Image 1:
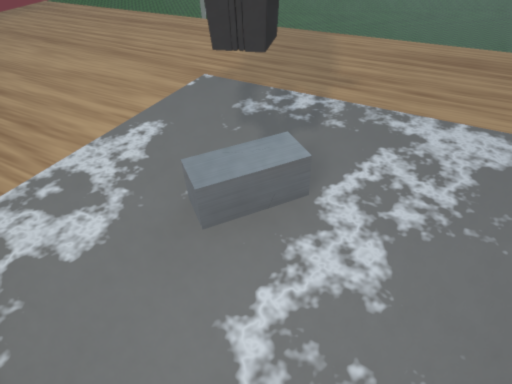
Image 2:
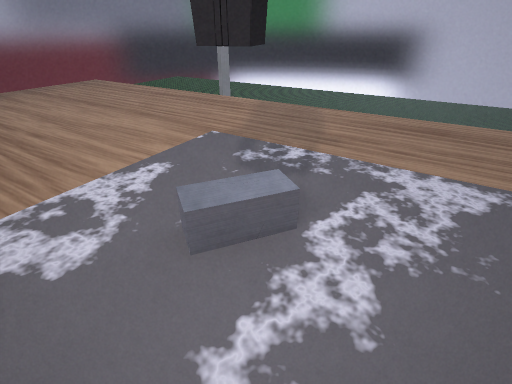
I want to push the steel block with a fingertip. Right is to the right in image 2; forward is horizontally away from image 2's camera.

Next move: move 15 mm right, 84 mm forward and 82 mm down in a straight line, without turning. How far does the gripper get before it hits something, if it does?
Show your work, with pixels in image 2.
Path of the gripper's tip: (232, 44) to (268, 176)
Height above the table: 97 mm to 15 mm
After 102 mm, a finger hits the steel block at (263, 173).
Answer: About 102 mm
